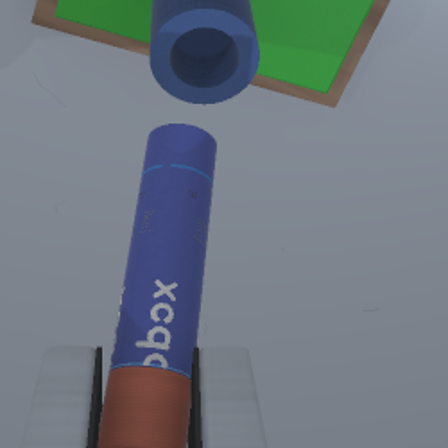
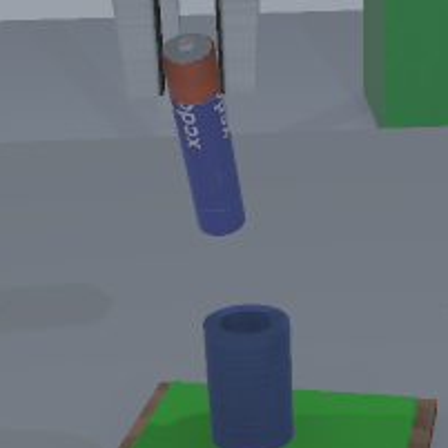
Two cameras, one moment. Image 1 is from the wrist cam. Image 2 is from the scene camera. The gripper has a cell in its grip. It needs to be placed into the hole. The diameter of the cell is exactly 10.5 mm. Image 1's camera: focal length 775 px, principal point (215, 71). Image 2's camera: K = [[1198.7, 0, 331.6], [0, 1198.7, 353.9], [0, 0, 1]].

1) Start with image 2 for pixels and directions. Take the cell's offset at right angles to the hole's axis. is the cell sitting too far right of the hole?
no
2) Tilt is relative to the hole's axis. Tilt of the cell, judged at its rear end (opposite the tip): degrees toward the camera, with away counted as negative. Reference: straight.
22°
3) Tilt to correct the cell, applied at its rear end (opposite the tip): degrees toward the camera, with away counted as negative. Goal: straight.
-22°
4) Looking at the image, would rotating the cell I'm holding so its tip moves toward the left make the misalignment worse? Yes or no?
No
